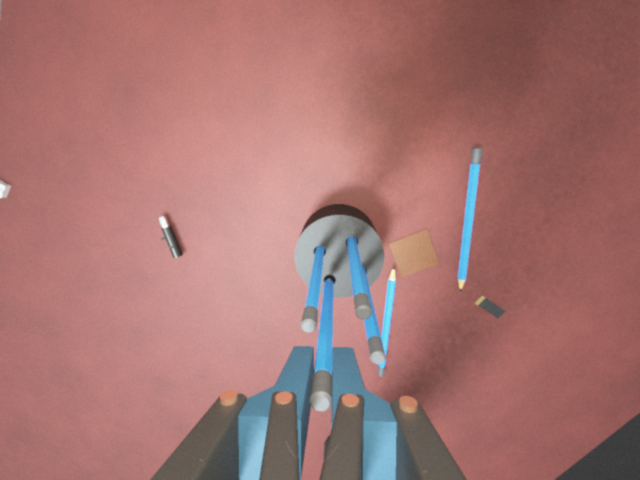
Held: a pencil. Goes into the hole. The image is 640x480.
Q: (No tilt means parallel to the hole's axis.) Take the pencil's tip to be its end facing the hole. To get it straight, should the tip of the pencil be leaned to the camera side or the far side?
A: Lean it 9.3° to the camera side.
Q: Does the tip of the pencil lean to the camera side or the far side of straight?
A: It leans to the far side, by 9.3°.
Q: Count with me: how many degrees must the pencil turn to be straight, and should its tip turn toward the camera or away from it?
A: 9.3 degrees, toward the camera.
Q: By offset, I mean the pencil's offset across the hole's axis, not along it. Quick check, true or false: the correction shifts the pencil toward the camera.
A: False
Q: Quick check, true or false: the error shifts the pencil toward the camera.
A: True
